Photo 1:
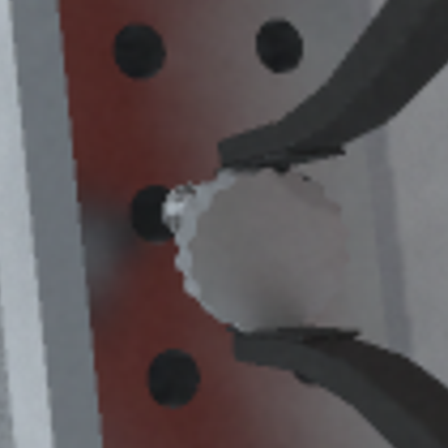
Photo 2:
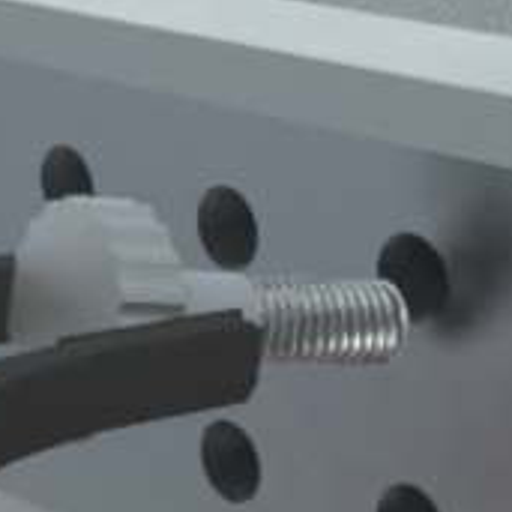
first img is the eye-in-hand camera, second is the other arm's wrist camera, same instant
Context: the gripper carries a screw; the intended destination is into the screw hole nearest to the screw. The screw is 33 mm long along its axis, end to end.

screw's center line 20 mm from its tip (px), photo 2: [196, 316]
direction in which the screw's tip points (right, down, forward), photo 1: [-0.10, -0.14, 0.98]
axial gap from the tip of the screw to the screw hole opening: 3.8 mm
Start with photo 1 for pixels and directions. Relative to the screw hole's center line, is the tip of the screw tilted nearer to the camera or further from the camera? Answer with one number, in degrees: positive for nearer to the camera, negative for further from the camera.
-13
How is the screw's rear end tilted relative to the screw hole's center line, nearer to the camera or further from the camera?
nearer
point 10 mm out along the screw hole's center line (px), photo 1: [187, 208]
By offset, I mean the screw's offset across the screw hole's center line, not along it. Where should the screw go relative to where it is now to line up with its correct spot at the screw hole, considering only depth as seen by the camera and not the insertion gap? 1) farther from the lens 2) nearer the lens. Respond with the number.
2
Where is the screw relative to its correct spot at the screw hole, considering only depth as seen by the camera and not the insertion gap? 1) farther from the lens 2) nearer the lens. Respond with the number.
1
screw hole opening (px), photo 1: [156, 213]
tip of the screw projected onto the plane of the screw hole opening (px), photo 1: [176, 212]
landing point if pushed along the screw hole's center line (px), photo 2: [412, 314]
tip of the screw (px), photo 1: [188, 210]
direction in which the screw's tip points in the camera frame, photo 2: [0.85, 0.06, 0.53]
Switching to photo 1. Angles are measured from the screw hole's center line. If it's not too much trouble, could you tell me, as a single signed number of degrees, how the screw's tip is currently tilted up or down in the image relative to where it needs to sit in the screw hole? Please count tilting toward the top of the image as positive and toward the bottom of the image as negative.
+11°
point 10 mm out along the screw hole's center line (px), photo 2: [335, 302]
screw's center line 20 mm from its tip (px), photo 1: [232, 233]
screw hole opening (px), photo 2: [412, 278]
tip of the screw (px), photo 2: [383, 324]
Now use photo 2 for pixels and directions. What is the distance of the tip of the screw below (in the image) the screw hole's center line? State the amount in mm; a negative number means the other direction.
3.1
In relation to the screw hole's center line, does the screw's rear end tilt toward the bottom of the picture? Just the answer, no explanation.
no
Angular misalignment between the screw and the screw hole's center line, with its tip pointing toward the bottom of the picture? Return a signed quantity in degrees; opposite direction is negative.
16
